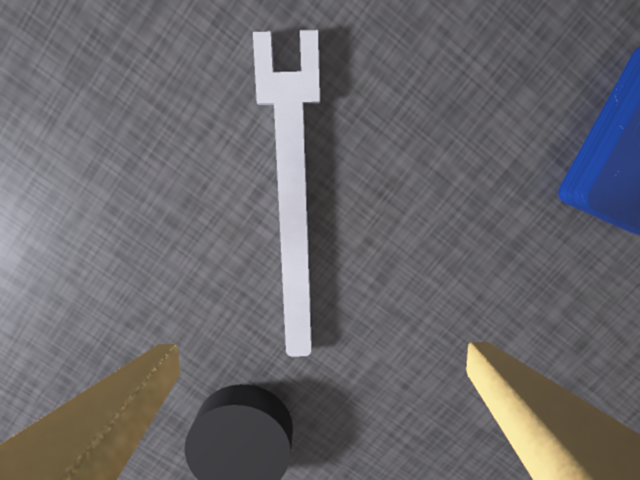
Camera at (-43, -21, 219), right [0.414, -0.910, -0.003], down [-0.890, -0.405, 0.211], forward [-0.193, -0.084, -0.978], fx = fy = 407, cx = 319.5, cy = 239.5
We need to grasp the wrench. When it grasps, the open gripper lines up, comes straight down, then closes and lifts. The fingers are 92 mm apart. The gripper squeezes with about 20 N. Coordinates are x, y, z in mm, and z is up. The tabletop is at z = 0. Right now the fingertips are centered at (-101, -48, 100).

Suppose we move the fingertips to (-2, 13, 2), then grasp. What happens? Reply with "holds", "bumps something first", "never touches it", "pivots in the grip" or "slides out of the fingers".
holds

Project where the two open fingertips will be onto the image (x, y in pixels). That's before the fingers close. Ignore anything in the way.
(201, 47) and (387, 45)

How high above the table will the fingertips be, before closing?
2 mm
